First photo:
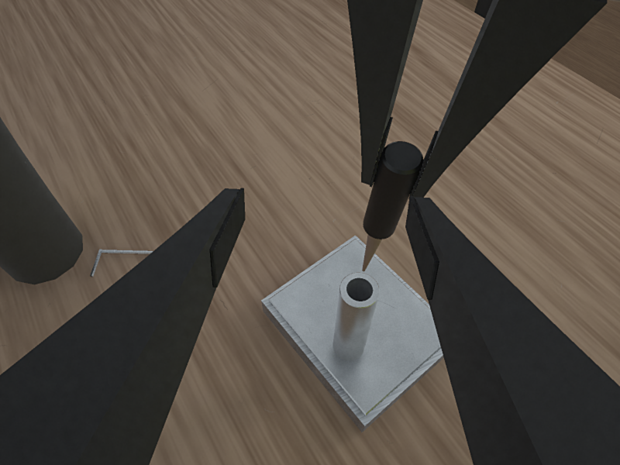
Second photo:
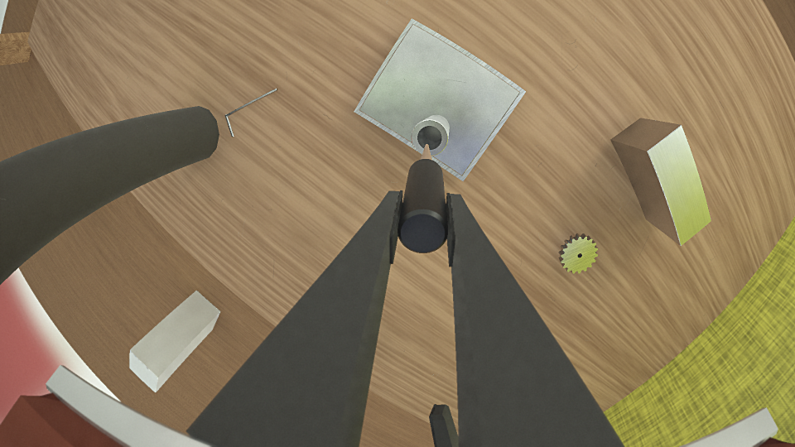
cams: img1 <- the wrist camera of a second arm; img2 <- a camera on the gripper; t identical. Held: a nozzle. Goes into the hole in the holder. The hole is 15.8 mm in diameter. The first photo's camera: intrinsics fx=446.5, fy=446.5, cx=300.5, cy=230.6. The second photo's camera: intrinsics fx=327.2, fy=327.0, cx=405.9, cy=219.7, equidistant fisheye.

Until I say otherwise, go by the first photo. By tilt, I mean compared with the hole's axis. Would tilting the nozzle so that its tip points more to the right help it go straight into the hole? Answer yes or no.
yes
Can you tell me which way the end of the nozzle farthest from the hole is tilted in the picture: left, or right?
Right
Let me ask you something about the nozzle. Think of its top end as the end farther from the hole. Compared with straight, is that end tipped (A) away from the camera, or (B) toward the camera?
B
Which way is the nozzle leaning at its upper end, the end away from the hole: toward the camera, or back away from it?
Toward the camera
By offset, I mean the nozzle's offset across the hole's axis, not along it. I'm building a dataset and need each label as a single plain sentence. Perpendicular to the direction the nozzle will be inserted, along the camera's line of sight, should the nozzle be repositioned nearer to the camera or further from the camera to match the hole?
It should be repositioned further from the camera.
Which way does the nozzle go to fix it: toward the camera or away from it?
Away from the camera, 1.6 mm.
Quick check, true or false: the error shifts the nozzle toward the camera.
True
